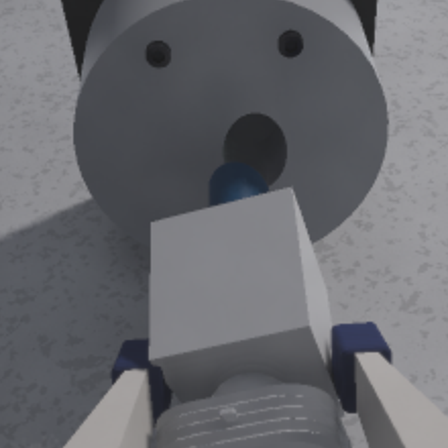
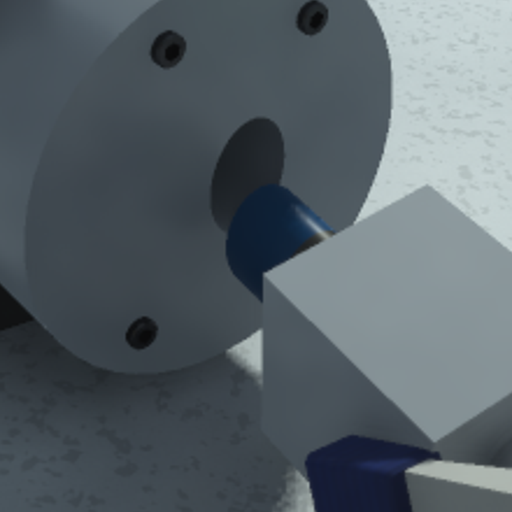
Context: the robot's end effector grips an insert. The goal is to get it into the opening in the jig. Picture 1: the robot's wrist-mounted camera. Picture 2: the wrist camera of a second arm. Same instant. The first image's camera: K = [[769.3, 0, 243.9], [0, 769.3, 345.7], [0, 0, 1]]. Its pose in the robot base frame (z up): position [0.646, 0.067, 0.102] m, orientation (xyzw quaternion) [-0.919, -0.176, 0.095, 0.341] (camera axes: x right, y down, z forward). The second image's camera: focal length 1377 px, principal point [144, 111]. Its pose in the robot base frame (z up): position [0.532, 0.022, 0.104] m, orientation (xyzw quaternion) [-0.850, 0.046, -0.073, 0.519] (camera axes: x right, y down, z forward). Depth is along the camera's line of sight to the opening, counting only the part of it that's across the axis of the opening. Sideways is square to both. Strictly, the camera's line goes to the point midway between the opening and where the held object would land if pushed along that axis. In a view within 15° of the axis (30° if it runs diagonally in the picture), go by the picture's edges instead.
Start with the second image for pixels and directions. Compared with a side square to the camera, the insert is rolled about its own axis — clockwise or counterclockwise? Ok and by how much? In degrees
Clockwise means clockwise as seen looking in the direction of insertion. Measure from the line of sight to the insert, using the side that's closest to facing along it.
31° clockwise
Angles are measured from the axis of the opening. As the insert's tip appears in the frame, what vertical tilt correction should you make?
Tip tilted down
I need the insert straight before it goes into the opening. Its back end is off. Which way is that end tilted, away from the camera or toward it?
Away from the camera.
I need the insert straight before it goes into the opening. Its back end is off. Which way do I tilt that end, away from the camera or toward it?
Toward the camera.
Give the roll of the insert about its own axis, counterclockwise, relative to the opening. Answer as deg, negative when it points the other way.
14
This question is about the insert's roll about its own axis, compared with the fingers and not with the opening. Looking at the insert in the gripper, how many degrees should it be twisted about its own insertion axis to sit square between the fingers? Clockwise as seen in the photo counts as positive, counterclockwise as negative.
14°
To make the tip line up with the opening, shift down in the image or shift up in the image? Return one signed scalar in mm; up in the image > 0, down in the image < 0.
5.7
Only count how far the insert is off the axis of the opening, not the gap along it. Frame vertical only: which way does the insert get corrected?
Toward the top
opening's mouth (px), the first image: [255, 153]
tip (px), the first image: [239, 192]
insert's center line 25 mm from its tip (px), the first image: [246, 279]
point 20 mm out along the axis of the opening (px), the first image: [261, 208]
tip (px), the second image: [259, 231]
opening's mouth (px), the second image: [247, 176]
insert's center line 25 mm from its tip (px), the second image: [368, 335]
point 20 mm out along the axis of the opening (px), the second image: [333, 238]
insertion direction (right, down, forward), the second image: [-0.57, -0.41, 0.71]
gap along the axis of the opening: 8.7 mm
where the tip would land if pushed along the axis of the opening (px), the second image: [224, 204]
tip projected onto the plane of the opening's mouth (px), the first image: [237, 168]
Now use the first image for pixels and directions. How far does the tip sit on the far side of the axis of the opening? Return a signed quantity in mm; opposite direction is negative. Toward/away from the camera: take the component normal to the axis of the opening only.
3.7
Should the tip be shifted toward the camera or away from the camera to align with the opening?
toward
